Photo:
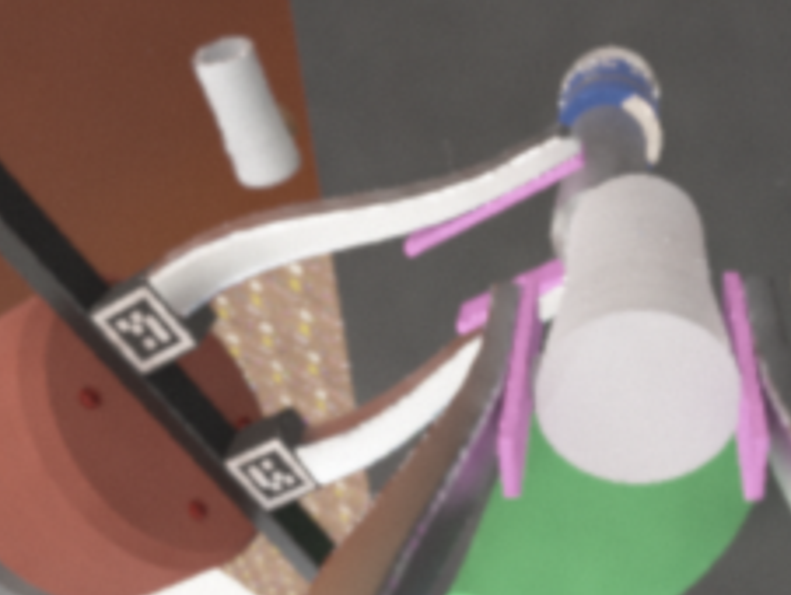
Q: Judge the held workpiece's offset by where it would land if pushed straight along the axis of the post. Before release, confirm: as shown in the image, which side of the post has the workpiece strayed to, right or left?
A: Right

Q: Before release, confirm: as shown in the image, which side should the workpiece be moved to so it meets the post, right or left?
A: Left
